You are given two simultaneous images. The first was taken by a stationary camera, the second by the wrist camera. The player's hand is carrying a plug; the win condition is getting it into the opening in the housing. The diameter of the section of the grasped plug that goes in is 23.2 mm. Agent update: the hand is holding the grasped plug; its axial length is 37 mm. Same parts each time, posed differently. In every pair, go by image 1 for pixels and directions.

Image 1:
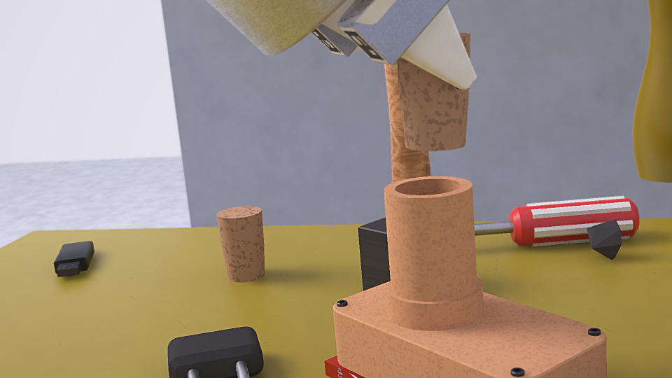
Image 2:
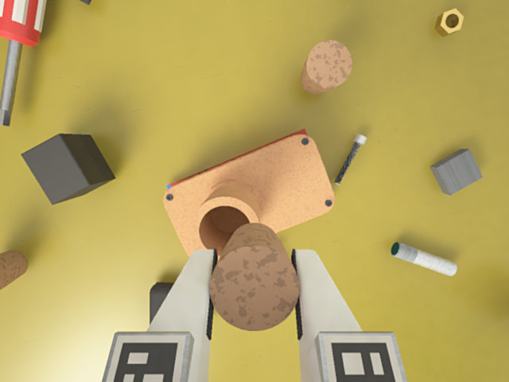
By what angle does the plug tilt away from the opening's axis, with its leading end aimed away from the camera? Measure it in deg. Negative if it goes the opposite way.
-1
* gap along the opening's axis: 17.4 mm

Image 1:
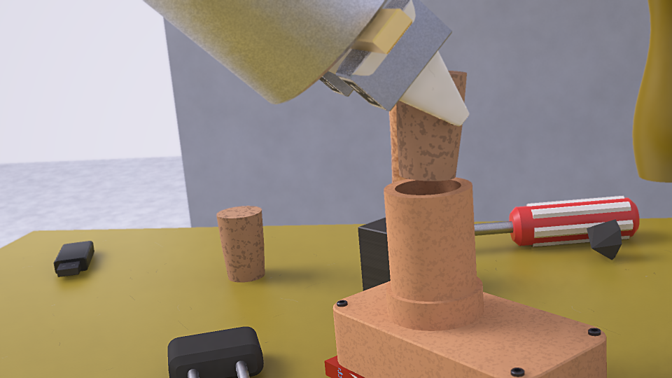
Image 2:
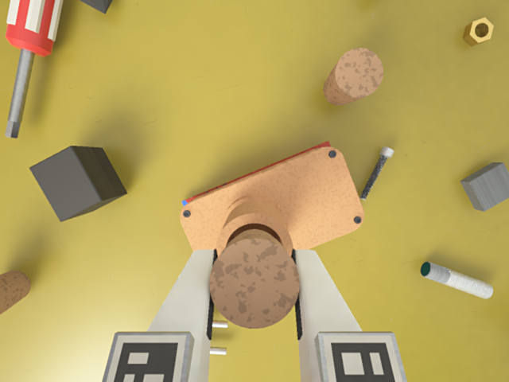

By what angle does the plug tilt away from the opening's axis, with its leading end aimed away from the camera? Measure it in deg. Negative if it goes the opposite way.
-2
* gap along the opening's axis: 4.2 mm

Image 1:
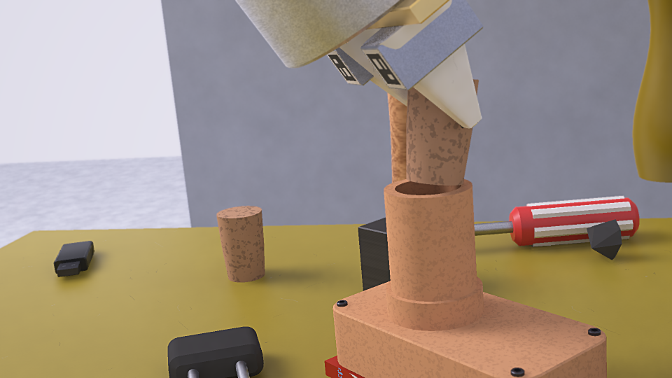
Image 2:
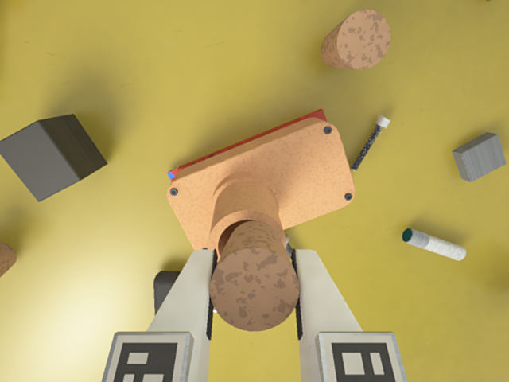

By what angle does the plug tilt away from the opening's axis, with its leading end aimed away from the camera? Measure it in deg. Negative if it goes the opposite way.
-7
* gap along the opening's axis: 2.3 mm

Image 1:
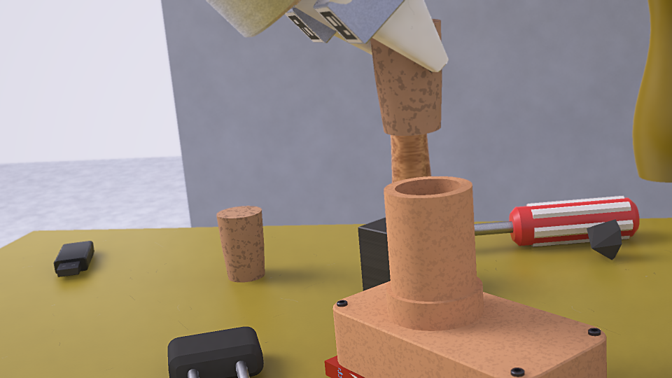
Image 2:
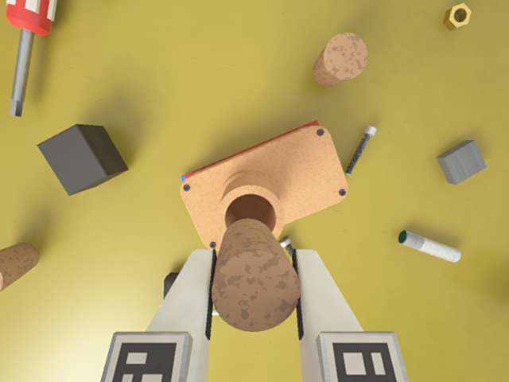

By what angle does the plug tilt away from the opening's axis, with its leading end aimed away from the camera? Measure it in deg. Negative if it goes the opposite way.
4
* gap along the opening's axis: 21.4 mm
